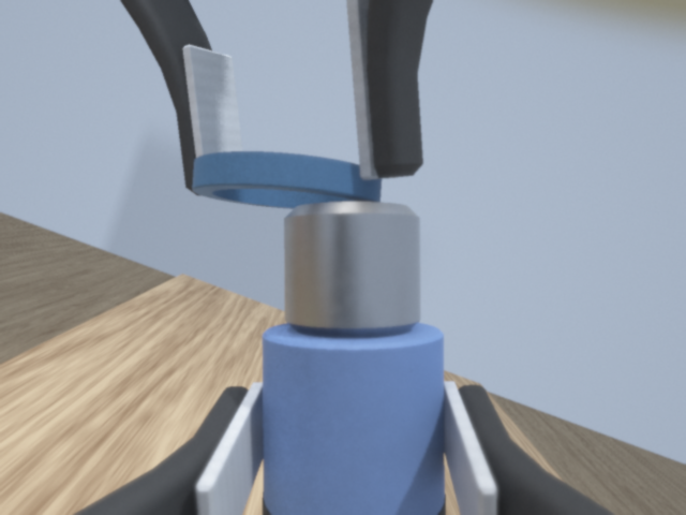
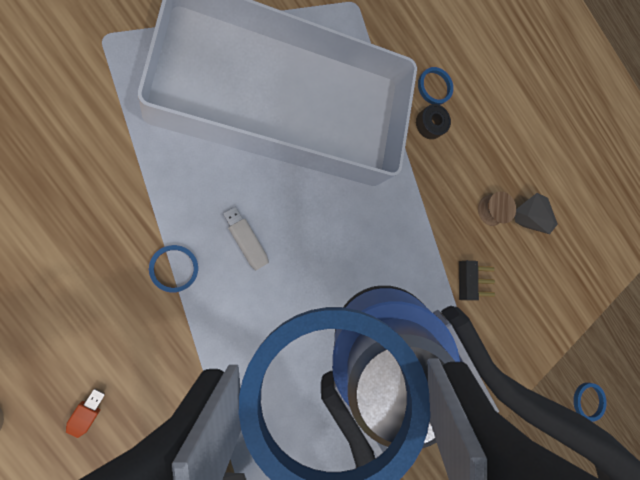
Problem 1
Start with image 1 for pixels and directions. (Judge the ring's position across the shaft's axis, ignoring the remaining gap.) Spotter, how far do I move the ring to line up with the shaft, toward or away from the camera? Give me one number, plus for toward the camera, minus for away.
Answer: +9.0 mm

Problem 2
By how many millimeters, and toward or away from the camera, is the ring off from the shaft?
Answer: 9.0 mm away from the camera.

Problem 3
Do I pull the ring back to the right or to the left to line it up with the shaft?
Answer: right

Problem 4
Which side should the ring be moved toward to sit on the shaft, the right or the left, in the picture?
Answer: right

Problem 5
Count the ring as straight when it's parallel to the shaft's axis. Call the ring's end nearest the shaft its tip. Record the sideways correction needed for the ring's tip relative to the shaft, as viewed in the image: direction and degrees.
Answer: Right, 4°
